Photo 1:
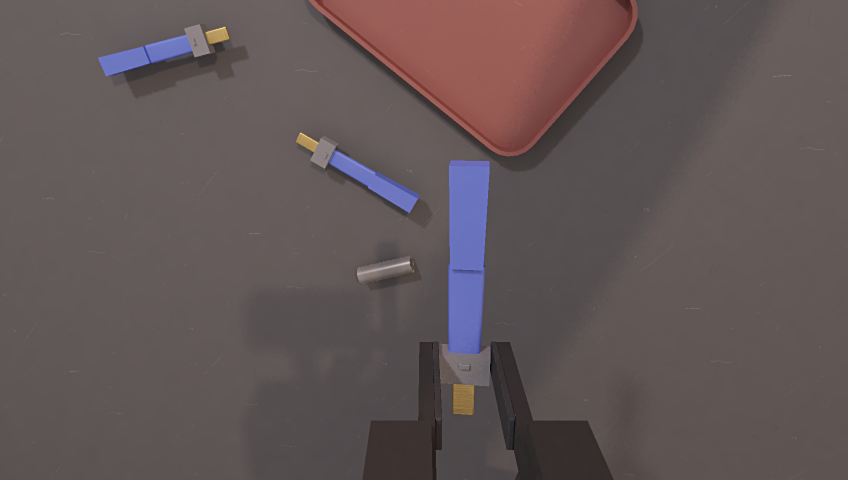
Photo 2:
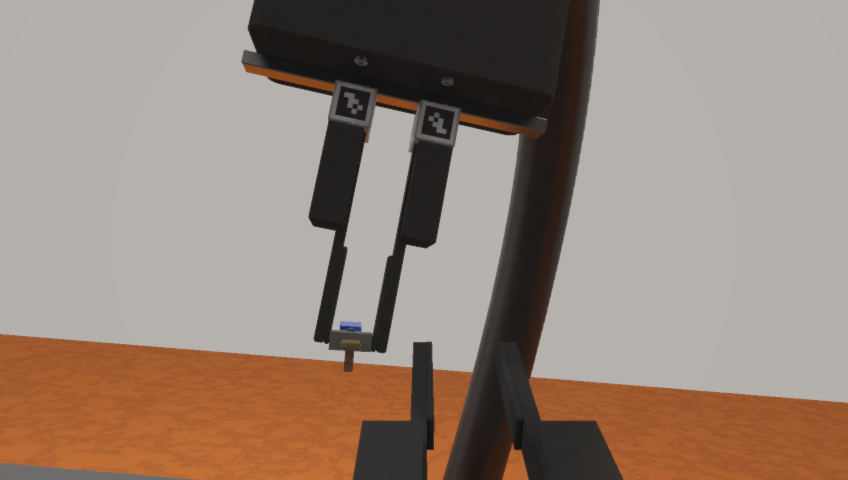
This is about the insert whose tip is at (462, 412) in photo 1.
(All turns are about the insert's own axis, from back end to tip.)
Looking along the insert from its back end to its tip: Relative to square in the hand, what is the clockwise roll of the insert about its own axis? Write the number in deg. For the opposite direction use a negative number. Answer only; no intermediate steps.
6

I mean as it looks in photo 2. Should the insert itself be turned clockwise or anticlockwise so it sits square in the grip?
Clockwise
